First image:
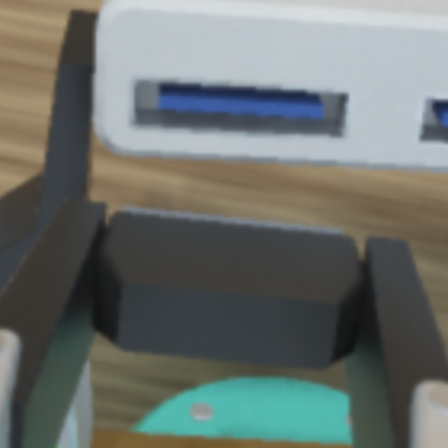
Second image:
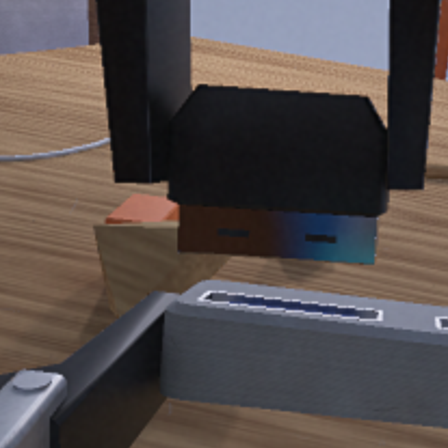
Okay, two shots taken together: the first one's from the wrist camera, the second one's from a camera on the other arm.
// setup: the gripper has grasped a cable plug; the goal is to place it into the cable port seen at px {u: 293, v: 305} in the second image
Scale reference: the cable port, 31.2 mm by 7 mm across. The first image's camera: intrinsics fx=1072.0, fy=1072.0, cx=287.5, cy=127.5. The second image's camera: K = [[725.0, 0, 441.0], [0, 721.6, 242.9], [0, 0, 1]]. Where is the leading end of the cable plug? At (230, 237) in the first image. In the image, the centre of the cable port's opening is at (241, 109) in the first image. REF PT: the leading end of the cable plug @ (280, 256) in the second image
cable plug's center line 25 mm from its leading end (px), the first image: (227, 323)
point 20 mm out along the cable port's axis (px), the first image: (250, 159)
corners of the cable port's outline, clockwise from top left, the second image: (201, 300), (211, 291), (378, 311), (377, 320)
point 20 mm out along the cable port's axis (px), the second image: (304, 198)
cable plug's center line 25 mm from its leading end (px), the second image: (287, 98)
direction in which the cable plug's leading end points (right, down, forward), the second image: [-0.07, 0.99, 0.11]
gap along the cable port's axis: 11.7 mm
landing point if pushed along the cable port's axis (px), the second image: (273, 326)
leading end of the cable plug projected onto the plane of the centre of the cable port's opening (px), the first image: (227, 203)

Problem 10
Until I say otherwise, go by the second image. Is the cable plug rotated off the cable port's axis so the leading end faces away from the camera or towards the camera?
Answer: towards

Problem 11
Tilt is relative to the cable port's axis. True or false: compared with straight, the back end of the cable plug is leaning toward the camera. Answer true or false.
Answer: false

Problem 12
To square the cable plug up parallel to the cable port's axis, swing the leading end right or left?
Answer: left

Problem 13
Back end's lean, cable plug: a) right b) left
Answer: b

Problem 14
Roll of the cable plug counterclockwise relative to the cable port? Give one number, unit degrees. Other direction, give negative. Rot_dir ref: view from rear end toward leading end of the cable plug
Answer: -2.1

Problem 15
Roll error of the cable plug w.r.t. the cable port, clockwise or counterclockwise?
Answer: clockwise

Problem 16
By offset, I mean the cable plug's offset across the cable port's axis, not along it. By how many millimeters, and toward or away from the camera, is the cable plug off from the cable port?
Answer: 15.0 mm toward the camera.

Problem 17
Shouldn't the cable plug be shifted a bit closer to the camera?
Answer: No
